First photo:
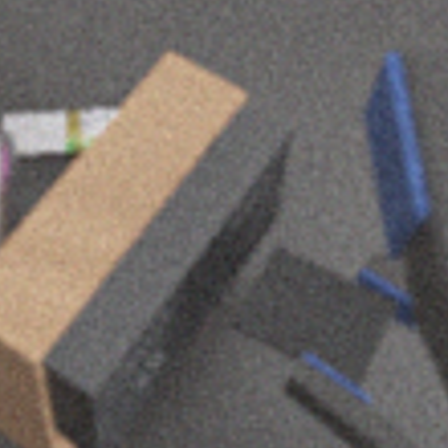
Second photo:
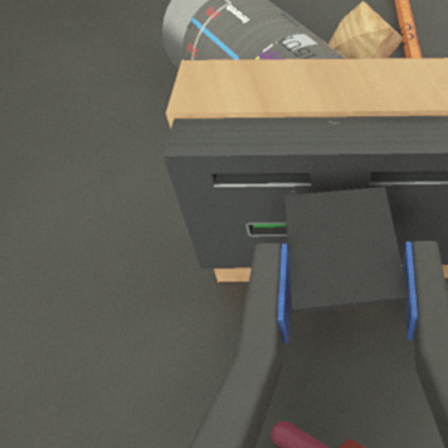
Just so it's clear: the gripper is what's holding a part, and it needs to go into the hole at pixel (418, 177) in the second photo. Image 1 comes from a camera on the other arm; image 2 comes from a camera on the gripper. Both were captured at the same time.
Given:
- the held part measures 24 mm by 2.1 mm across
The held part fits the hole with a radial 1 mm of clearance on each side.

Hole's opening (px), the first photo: [245, 207]
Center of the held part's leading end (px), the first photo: [254, 284]
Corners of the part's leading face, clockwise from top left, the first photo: [275, 244], [275, 248], [231, 327], [231, 323]
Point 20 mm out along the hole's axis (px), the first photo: [312, 246]
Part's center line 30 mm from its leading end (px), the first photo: [370, 342]
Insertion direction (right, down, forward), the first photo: [-0.80, -0.45, 0.39]
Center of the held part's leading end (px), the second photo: [335, 193]
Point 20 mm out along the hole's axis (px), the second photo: [425, 234]
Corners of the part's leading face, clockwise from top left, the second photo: [284, 194], [384, 186], [384, 192], [285, 201]
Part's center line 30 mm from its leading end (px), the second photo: [349, 297]
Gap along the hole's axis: 15.6 mm
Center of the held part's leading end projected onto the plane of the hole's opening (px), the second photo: [335, 149]
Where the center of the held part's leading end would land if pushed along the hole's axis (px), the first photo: [199, 251]

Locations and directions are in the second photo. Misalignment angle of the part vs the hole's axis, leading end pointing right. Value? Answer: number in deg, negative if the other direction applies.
-6

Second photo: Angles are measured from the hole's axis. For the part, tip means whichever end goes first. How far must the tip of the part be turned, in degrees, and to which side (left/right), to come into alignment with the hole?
6 degrees, right

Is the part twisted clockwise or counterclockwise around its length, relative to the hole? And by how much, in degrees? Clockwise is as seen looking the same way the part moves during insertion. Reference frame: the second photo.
0°

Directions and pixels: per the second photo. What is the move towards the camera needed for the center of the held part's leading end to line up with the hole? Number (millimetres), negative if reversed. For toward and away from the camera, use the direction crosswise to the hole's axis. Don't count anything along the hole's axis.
-12.1

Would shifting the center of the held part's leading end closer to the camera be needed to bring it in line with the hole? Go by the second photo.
No

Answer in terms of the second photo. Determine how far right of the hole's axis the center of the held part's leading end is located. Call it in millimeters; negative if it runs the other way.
-21.4

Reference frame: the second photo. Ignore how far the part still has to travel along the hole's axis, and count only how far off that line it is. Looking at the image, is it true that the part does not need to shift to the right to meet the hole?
No
